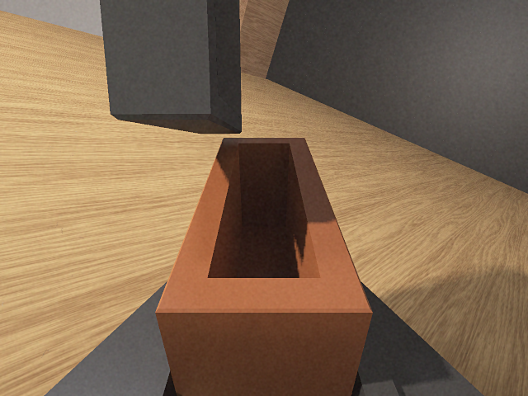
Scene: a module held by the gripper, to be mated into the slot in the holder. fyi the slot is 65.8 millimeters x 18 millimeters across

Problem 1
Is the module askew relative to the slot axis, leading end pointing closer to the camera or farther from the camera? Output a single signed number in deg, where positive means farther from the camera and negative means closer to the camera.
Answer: -19
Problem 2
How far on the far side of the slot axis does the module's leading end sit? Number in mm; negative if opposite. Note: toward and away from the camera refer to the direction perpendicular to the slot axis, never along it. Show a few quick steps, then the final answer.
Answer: Leading end at (202, 129), slot at (263, 184)
Gap along the axis ≈ 11.9 mm
Pushed straight in, it lands at (206, 171)
Its miss has a component of 16.3 px farther from the camera
Scale that way ≈ 1.59 px/mm
Offset = 16.3 / 1.59 = 10.3 mm
=> 10.3
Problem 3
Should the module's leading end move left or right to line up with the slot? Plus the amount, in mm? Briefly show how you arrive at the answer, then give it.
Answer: Leading end at (202, 129), slot at (263, 184)
Gap along the axis ≈ 11.9 mm
Pushed straight in, it lands at (206, 171)
Its miss has a component of 56.1 px left
Scale that way ≈ 3.75 px/mm
Offset = 56.1 / 3.75 = 15.0 mm
=> 15.0 mm right
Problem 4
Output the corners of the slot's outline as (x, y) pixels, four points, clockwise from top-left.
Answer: (238, 143), (289, 143), (320, 278), (207, 278)
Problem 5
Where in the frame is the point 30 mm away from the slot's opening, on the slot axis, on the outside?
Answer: (263, 54)
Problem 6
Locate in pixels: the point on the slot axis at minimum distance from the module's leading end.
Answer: (263, 139)
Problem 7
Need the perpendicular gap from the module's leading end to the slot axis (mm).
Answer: 18.2
